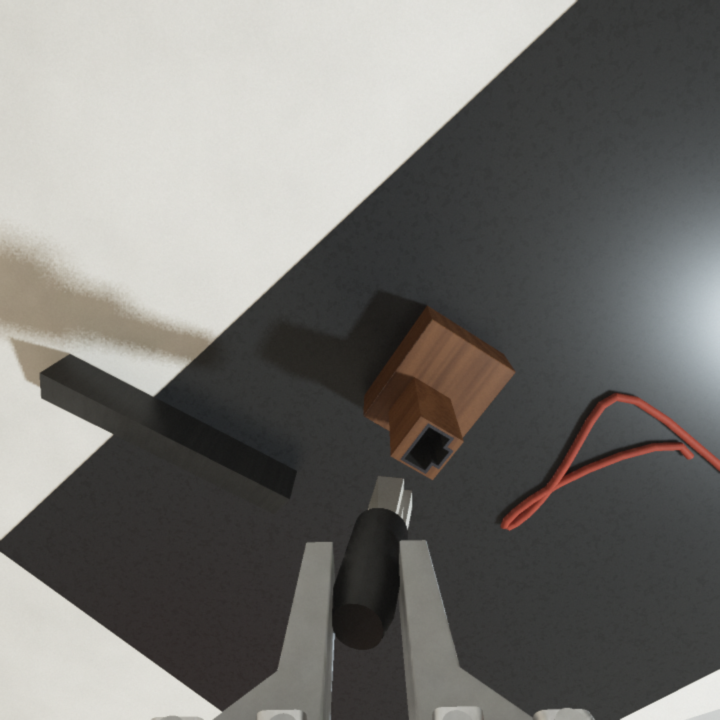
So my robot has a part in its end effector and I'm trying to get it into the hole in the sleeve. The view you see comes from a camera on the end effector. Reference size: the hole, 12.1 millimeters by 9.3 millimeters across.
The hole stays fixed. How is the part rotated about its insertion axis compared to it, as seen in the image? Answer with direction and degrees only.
counterclockwise 33 degrees

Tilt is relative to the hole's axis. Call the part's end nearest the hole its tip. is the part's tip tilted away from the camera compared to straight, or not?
yes

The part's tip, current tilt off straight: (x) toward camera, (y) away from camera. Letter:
y

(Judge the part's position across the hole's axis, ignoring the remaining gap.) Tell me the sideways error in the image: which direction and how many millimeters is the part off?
Left, 10.9 mm

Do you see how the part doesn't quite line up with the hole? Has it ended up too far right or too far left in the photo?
It's ended up too far left.

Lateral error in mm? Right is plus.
-10.9 mm

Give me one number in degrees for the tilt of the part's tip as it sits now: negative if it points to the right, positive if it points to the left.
-9°

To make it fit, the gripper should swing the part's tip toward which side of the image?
Left

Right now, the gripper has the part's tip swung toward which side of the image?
Right

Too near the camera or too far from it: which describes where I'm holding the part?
Too far from it.

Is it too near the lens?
No

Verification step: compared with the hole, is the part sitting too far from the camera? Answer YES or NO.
YES
